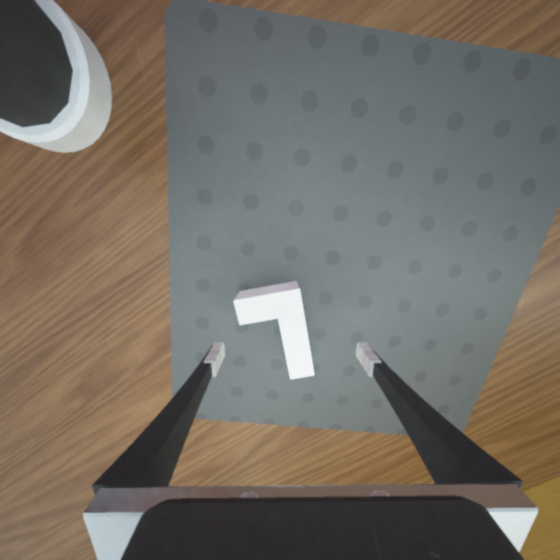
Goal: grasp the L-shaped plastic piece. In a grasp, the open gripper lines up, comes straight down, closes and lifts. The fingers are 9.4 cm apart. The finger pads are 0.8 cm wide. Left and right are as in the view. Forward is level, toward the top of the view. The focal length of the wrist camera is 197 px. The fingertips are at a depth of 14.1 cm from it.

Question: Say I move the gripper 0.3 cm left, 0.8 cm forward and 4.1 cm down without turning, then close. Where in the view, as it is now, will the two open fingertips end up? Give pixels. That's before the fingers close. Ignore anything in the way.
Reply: (232, 314) and (335, 314)

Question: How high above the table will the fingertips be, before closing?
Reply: 1.1 cm

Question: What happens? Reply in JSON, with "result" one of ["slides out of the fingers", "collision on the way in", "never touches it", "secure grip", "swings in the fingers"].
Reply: {"result": "secure grip"}
